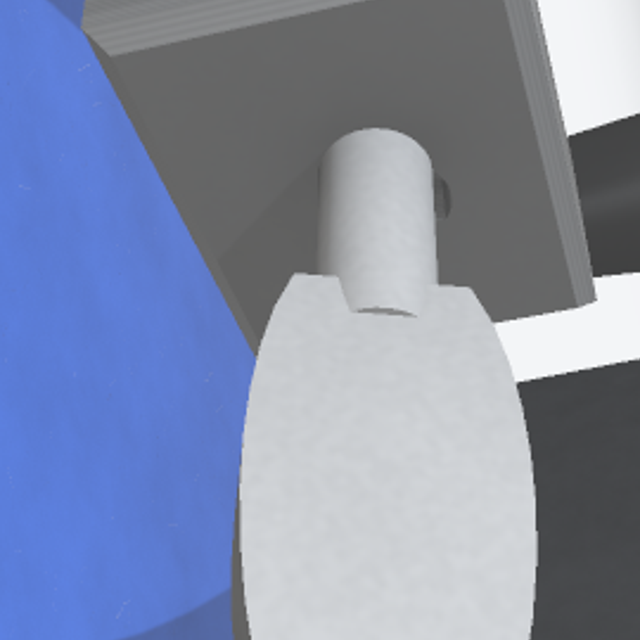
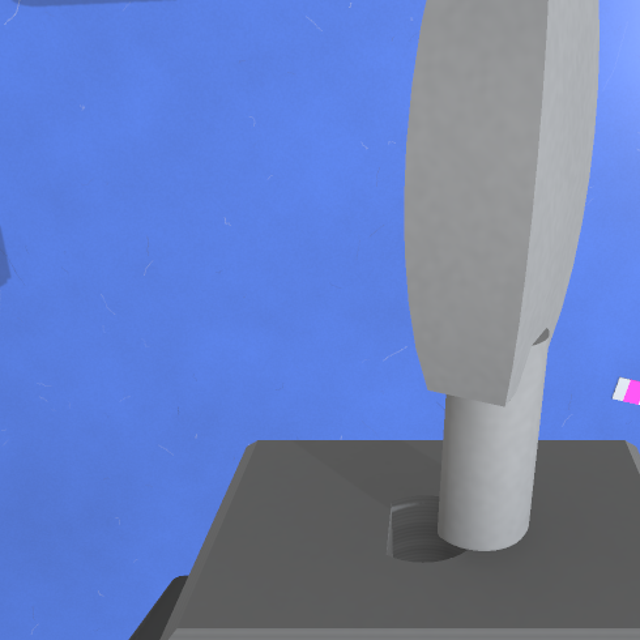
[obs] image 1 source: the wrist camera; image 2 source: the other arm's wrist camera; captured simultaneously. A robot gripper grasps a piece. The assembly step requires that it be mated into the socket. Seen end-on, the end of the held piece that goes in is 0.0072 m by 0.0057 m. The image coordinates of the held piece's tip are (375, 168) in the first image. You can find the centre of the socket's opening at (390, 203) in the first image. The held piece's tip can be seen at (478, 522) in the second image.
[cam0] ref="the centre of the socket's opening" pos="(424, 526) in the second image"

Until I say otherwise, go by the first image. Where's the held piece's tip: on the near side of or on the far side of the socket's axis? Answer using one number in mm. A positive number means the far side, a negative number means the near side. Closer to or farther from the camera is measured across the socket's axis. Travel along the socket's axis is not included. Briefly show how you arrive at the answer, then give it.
The first image: leading end at (375, 168), socket at (390, 203)
The second image: leading end at (478, 522), socket at (424, 526)
Let g be the gap along the axis, d the offset away from the first image's camera, and s the offset to the right in the first image
s ≈ -0.8 mm
In the first image it looks -2.3 mm out along the axis: 0.74 g + 0.67 d = -2.3
In the second image it looks 3.9 mm across the axis (right is positive): -0.97 d - 0.22 s = 3.9
Solving: g = 0.4 mm, d = -3.8 mm
Answer: -3.8
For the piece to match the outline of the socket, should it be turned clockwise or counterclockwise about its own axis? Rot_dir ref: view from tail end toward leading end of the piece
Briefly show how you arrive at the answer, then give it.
Across its leading end, its midline runs from (319, 163) to (431, 173)
Matched to the socket, that would run from (321, 178) to (430, 158)
So it's rolled about 21° clockwise
Answer: Counterclockwise
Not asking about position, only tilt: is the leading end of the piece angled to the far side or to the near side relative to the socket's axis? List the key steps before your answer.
If it were straight, the piece would be seen about 46° from end-on
It's seen about 43° from end-on
Its tail end leans 46 - 43 = 3° to the near side, so its leading end points to the far side
Answer: Far side
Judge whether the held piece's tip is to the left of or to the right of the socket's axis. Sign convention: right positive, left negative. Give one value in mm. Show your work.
Leading end at (375, 168), socket at (390, 203)
Gap along the axis ≈ 0.4 mm
Pushed straight in, it lands at (375, 164)
Its miss has a component of 12.6 px left
Scale that way ≈ 15.34 px/mm
Offset = 12.6 / 15.34 = 0.8 mm
Answer: -0.8
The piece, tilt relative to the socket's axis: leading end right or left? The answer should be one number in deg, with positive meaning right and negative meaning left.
2
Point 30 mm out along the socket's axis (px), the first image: (416, 624)
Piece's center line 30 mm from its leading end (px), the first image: (380, 582)
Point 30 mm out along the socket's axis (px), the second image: (420, 98)
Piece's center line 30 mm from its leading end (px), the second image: (514, 92)
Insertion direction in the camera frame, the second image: [0.00, 0.93, 0.36]
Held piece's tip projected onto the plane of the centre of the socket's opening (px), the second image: (478, 526)
